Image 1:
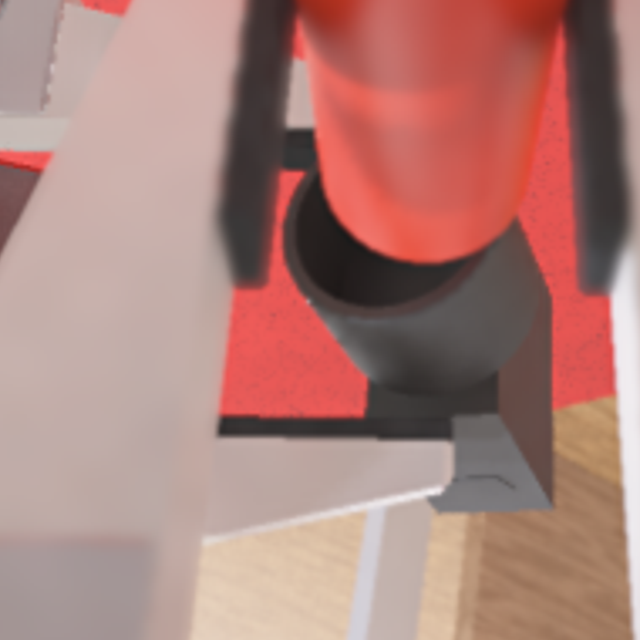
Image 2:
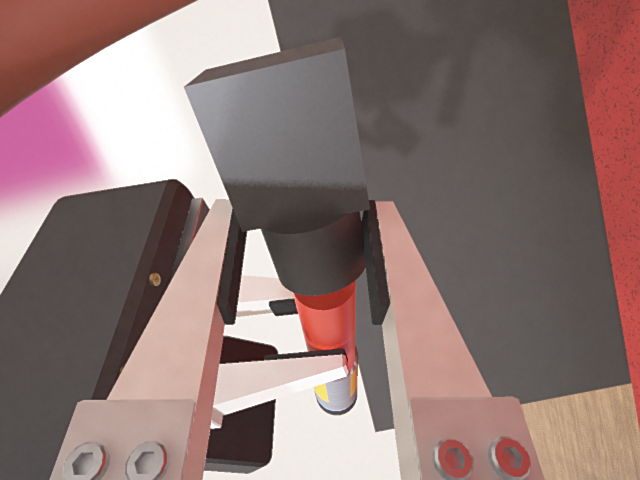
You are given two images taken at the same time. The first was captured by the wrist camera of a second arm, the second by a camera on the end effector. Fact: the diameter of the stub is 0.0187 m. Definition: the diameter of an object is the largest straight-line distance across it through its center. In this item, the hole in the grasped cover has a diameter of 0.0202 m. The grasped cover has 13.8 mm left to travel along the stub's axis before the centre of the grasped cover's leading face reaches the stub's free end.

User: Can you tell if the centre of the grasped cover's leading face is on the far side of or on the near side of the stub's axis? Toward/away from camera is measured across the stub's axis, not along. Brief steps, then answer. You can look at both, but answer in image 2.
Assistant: Image 2: leading end at [322, 263], stub at [323, 281]
Image 1: leading end at [390, 213], stub at [426, 161]
Let g be the gap along the axis, d the offset away from image 2's camera, and s the offset to the right in image 2
s ≈ 0.2 mm
In image 2 it looks 4.4 mm out along the axis: 0.53 g + 0.85 d = 4.4
In image 1 it looks -3.5 mm across the axis (right is positive): 1.0 d + 0.07 s = -3.5
Solving: g = 13.9 mm, d = -3.5 mm
Answer: near side
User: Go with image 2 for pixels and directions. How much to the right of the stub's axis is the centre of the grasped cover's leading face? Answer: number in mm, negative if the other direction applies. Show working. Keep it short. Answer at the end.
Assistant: Leading end at [322, 263], stub at [323, 281]
Gap along the axis ≈ 13.8 mm
Pushed straight on, it lands at [325, 291]
Its miss has a component of 0.8 px right
Scale that way ≈ 3.49 px/mm
Offset = 0.8 / 3.49 = 0.2 mm
Answer: 0.2
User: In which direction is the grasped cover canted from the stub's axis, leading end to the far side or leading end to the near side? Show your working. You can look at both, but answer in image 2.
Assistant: Leading end at [322, 263]
30 mm back along its center line: [292, 154]
If it were straight, that would be at [312, 174]
The difference has a component of 28.0 px to the far side
At about 3.26 px/mm, that's 28.0 / 3.26 = 8.6 mm
Its tail end leans asin(8.6 / 30) = 17° that way, so its leading end points to the near side
Answer: near side
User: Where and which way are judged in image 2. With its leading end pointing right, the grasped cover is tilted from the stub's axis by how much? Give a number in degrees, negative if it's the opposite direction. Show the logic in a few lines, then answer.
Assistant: Leading end at [322, 263]
30 mm back along its center line: [292, 154]
If it were straight, that would be at [312, 174]
The difference has a component of 17.8 px left
At about 5.0 px/mm, that's 17.8 / 5.0 = 3.6 mm
Its tail end leans asin(3.6 / 30) = 7° that way, so its leading end points right
Answer: 7
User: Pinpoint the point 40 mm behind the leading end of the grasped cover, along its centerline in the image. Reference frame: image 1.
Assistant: [482, 374]
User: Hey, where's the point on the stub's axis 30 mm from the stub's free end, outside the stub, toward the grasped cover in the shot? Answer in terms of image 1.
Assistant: [424, 273]
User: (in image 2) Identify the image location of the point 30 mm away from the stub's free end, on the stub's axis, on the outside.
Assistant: [315, 210]
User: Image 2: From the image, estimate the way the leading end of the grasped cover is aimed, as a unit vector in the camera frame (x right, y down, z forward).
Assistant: [0.21, 0.80, 0.57]
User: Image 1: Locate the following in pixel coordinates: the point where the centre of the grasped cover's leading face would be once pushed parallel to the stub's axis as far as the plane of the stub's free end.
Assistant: [388, 155]
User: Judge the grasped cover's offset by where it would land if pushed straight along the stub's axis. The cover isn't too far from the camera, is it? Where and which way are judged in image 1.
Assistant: Yes, it is.
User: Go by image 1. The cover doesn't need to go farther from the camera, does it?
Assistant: No, it doesn't.
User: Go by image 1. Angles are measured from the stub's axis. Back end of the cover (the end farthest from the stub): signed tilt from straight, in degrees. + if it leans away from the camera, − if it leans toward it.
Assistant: -9°
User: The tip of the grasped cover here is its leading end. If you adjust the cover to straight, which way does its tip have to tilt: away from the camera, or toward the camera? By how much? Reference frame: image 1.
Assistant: Toward the camera, 9 degrees
